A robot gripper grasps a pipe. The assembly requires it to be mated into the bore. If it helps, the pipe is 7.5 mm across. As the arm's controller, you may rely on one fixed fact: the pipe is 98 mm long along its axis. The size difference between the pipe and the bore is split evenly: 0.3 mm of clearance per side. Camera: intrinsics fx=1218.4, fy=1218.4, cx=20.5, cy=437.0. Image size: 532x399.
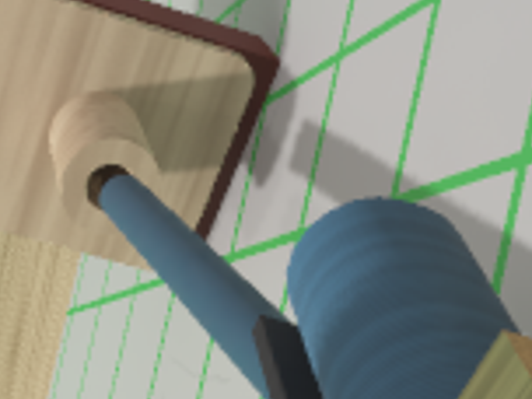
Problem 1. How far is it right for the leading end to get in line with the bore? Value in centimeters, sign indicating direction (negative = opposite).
-0.14

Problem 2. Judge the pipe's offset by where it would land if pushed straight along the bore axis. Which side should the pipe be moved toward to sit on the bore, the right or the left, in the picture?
left

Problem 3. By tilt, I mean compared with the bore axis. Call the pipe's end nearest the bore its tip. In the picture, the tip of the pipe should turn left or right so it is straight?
right

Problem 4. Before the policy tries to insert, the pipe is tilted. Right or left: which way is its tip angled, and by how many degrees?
Left, 8 degrees

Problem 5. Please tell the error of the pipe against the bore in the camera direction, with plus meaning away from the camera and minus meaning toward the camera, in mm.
-1.8 mm

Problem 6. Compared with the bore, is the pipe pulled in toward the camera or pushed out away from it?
Pulled in

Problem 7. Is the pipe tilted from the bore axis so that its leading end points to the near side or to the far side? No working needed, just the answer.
Far side

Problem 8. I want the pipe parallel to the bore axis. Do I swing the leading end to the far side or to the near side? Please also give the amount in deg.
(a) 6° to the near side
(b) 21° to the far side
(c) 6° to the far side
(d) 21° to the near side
a
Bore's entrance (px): (110, 187)
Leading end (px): (123, 197)
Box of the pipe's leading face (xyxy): [100, 174, 146, 220]
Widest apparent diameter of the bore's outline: 49 px
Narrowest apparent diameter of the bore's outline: 45 px
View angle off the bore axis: 22°
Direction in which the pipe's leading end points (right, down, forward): [-0.14, -0.40, 0.90]
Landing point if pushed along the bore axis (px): (116, 175)
